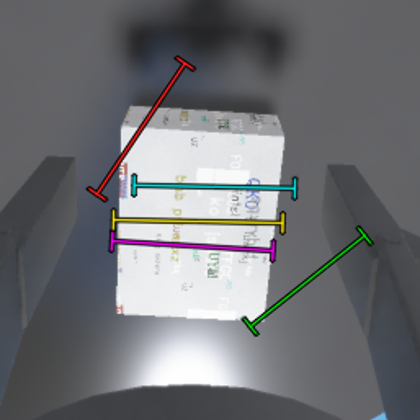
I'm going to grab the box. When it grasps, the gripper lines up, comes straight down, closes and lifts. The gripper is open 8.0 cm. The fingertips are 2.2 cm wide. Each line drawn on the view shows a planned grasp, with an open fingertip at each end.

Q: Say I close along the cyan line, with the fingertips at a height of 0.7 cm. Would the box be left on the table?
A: Yes.
